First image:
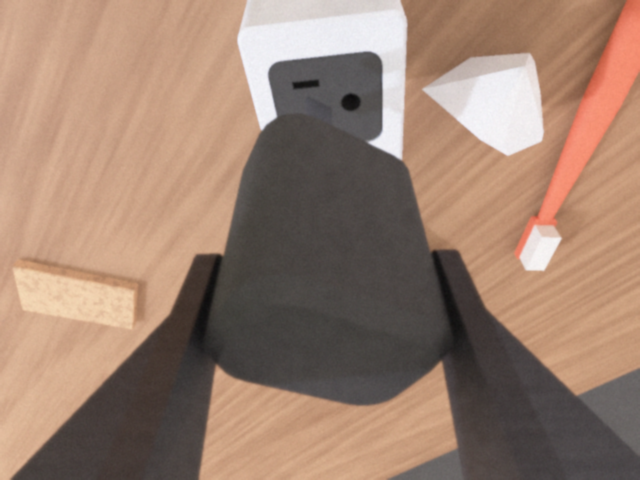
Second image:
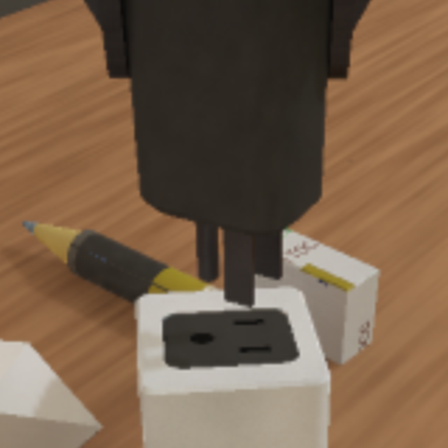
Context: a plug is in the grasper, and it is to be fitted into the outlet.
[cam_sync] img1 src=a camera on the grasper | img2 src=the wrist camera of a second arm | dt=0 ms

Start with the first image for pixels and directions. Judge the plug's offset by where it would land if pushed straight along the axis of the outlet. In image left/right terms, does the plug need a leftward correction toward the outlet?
No
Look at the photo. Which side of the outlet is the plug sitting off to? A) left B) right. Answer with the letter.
A
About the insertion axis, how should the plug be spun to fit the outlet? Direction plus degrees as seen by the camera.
CCW 34°
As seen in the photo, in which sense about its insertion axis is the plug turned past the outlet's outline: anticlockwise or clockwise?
clockwise
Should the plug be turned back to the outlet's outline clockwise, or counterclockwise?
counterclockwise
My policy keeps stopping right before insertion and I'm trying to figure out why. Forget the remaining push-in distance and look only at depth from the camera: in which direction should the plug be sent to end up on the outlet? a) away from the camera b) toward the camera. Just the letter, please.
b
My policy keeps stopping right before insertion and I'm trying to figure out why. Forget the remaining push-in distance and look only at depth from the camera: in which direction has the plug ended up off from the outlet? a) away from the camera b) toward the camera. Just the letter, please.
a
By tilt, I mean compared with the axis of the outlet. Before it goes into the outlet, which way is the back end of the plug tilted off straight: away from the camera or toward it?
The back end is tilted 5° toward the camera.
